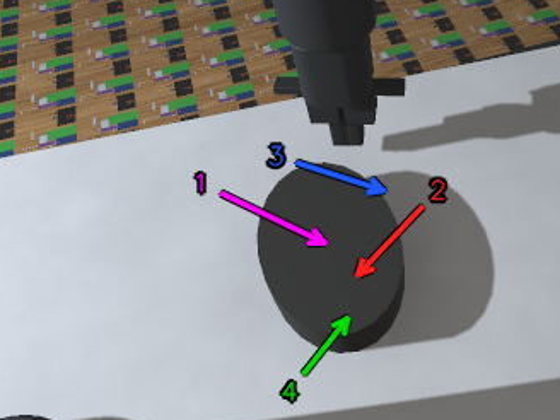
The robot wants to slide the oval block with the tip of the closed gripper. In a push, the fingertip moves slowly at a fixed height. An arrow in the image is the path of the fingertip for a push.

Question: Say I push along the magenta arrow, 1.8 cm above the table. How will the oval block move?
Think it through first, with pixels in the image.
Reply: The push goes from (222, 193) to (323, 242).
In the image, it goes mostly right.
The center of mass is at (331, 251). Projected to the push's height, it's at (330, 245).
The push's line passes through the center of mass.
Pushing right, through the center of mass, slides it with almost no turn.
Answer: It slides along with almost no turn.
